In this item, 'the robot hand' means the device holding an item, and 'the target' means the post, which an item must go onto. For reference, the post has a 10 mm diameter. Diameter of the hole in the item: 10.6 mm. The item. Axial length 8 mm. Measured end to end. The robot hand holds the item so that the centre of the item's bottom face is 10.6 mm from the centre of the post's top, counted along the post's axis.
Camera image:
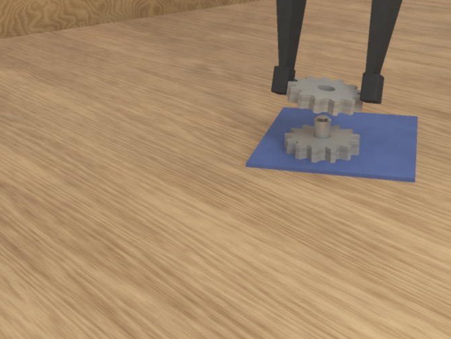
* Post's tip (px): (322, 117)
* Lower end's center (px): (324, 101)
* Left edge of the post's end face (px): (316, 116)
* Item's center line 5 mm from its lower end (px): (325, 93)
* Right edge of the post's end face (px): (328, 117)
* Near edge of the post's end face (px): (322, 118)
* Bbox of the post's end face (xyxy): [316, 115, 328, 118]
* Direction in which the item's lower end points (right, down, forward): [-0.10, 0.94, 0.33]
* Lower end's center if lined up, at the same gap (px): (323, 100)
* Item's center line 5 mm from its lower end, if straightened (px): (324, 93)
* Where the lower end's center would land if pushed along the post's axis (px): (323, 118)

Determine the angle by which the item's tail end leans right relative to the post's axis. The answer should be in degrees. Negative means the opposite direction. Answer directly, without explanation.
7

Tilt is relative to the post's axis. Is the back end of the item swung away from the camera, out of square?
No

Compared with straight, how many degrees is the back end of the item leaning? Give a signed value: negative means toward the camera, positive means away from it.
-2°
